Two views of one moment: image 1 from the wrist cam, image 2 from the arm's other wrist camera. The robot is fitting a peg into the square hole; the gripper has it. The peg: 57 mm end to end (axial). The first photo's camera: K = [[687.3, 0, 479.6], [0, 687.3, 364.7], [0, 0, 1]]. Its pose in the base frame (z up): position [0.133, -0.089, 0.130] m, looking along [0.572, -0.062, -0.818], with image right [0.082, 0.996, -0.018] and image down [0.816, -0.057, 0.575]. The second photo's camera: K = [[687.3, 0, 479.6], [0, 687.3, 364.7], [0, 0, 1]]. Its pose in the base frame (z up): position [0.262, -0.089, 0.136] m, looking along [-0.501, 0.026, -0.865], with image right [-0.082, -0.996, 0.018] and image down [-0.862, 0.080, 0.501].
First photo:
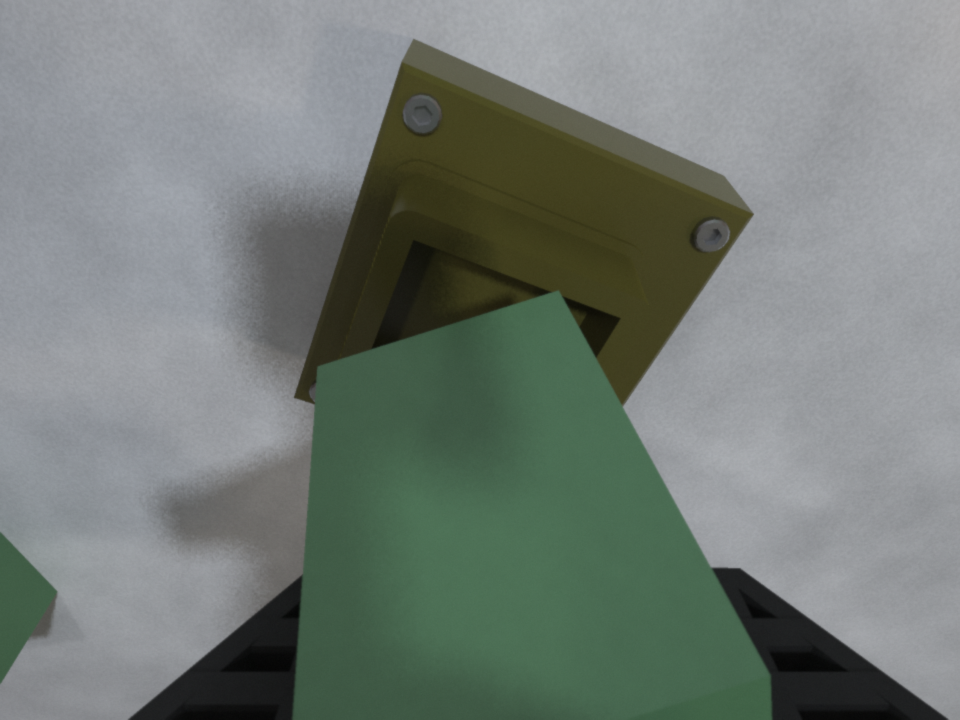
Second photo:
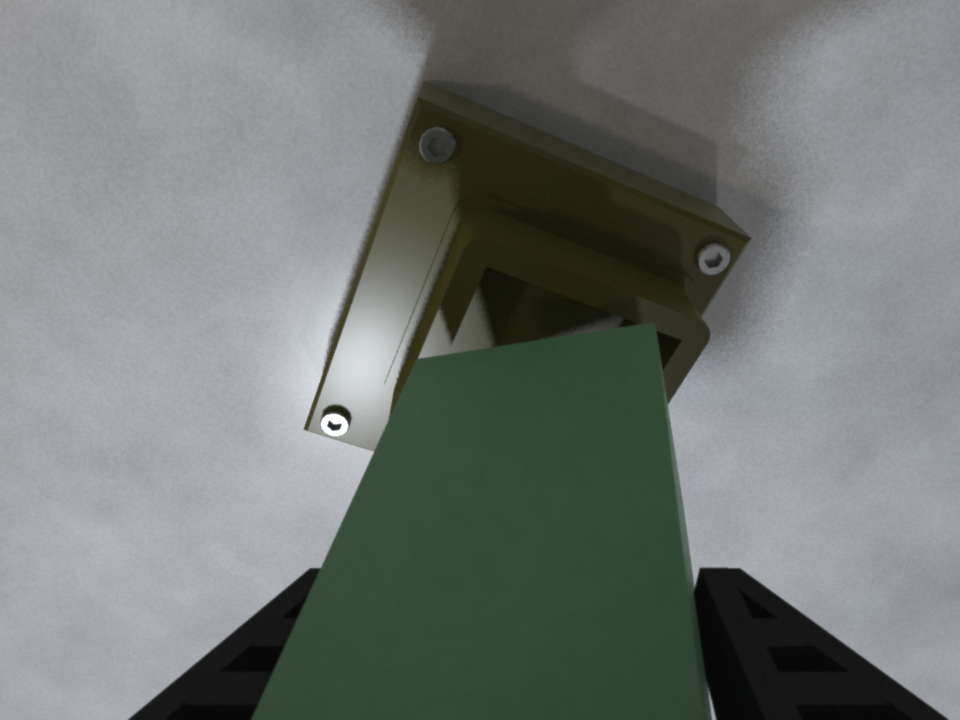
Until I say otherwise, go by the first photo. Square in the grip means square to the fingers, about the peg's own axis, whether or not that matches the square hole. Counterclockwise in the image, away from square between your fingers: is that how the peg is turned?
Yes
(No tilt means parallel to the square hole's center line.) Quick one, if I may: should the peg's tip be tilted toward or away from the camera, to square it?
Toward
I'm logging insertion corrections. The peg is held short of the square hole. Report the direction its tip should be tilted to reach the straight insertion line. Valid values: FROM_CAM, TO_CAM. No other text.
TO_CAM
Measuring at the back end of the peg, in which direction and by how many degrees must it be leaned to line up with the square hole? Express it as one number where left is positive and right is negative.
+10°
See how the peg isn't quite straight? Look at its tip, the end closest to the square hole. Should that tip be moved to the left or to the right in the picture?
Right
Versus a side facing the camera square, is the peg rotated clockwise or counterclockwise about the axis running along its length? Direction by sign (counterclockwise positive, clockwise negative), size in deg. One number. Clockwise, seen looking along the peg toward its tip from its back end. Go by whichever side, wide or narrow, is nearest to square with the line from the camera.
5
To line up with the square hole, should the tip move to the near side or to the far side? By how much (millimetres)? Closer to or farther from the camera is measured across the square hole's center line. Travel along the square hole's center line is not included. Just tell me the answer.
0.3 mm to the near side
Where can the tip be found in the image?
(471, 421)
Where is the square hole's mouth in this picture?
(477, 365)
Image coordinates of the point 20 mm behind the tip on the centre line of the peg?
(494, 519)
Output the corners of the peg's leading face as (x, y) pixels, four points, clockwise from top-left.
(317, 366), (558, 290), (598, 467), (398, 529)
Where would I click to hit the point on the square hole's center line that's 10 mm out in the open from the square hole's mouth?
(476, 403)
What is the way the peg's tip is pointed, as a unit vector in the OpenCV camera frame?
[-0.16, -0.55, 0.82]
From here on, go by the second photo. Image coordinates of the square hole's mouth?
(541, 390)
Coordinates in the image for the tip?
(555, 438)
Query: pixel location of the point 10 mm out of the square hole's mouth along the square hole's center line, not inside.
(547, 424)
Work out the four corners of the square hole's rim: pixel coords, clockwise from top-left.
(486, 266), (681, 340), (586, 492), (411, 437)
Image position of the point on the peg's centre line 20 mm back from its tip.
(544, 533)
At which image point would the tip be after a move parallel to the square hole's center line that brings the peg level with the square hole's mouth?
(545, 388)
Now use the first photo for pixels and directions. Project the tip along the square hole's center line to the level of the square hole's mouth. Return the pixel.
(473, 367)
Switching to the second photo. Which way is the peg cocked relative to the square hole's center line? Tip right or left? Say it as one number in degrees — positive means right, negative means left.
10
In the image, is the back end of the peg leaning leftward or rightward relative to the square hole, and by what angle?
Leftward, 10°
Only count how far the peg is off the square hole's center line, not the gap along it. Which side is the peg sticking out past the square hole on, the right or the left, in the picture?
right
